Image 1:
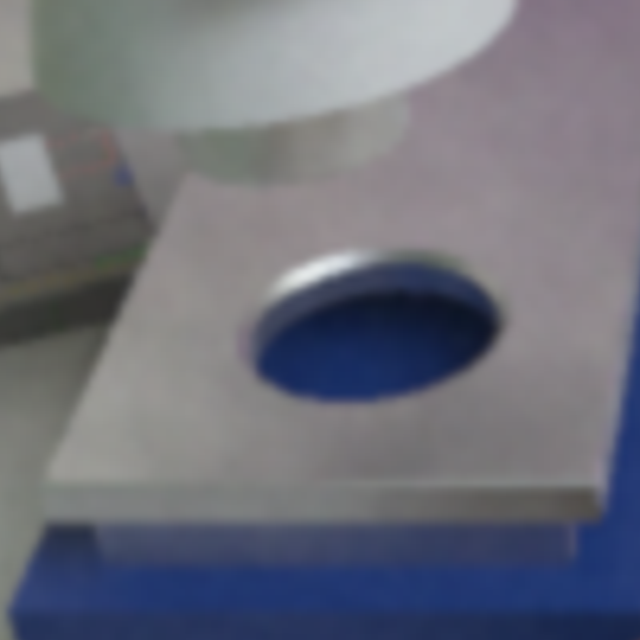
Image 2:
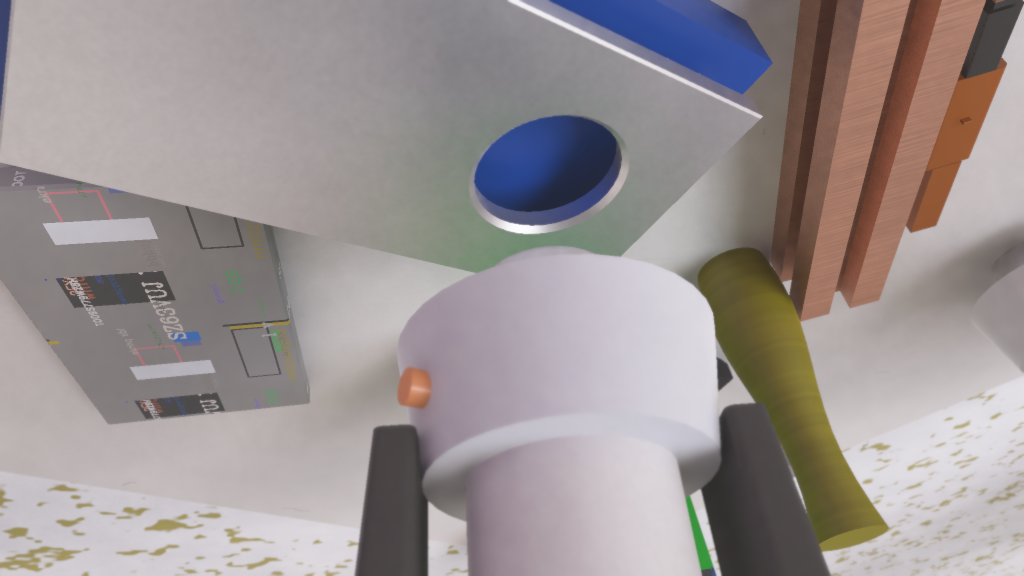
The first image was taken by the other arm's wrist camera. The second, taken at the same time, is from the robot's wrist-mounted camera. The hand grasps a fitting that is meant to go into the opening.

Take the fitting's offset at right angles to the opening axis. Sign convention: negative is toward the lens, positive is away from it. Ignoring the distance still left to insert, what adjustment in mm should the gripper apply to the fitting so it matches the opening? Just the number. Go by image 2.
-2.2
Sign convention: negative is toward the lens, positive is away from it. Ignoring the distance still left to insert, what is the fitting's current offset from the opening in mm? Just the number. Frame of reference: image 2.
2.2
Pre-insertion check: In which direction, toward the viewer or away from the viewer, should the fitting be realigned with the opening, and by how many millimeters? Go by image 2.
Toward the viewer, 2.2 mm
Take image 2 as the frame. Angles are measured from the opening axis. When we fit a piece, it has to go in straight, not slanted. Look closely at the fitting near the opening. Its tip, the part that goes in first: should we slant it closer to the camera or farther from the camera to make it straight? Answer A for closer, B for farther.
A
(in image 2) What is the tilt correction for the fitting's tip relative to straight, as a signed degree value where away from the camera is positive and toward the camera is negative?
-1.7°
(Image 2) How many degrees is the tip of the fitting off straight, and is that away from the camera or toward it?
1.7°, away from the camera
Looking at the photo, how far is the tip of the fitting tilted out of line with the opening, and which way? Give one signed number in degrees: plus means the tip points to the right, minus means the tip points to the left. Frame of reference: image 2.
5.9°
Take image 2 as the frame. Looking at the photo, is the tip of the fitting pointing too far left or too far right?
It's pointing too far right.
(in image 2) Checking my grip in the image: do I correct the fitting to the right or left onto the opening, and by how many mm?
Right, 5.0 mm
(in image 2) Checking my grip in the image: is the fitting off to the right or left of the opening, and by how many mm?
Left, 5.0 mm
